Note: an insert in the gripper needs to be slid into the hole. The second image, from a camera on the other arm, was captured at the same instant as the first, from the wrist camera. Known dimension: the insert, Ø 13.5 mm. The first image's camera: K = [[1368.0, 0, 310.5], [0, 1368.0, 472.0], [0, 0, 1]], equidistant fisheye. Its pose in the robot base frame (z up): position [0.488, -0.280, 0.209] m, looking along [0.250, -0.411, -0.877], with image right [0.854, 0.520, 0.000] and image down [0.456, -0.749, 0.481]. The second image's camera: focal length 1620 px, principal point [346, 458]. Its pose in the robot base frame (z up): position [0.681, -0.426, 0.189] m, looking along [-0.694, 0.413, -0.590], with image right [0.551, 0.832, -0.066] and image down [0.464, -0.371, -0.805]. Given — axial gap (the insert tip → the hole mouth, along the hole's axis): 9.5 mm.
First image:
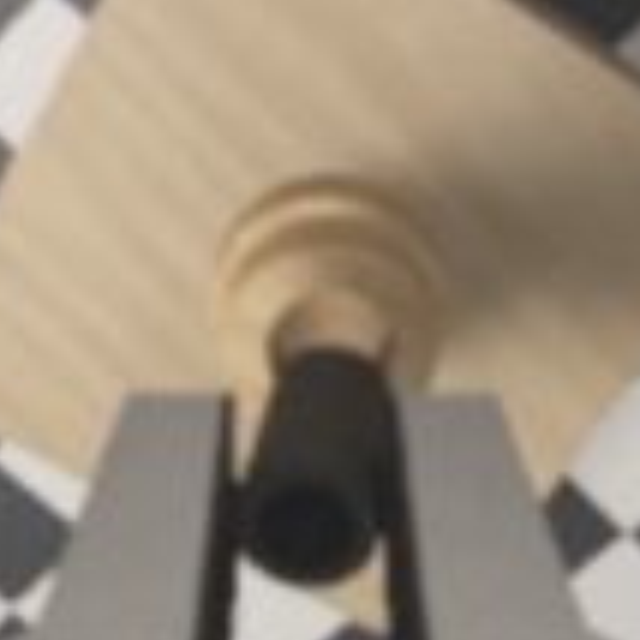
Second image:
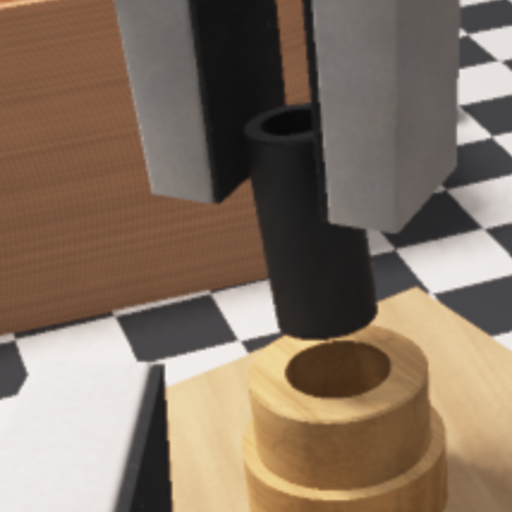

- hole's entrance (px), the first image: [329, 351]
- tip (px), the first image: [331, 403]
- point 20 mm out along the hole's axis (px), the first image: [332, 433]
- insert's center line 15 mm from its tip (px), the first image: [318, 466]
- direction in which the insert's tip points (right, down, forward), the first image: [0.10, -0.45, 0.89]
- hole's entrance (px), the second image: [337, 368]
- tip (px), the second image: [327, 316]
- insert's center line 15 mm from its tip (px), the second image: [310, 212]
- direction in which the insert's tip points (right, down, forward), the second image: [0.14, 0.84, 0.53]
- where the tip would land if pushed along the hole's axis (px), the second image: [332, 376]
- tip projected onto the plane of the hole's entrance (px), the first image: [330, 366]

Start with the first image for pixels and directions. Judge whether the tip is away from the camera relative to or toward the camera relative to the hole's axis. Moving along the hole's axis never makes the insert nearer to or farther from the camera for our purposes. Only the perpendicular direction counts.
away

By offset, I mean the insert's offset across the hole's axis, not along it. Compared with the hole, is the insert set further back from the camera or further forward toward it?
Further back

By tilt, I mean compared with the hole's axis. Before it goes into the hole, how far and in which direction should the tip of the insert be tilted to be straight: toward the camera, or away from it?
2° toward the camera

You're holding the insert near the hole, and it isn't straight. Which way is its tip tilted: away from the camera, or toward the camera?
away

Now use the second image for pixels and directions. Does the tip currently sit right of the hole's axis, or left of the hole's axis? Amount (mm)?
left, 1 mm
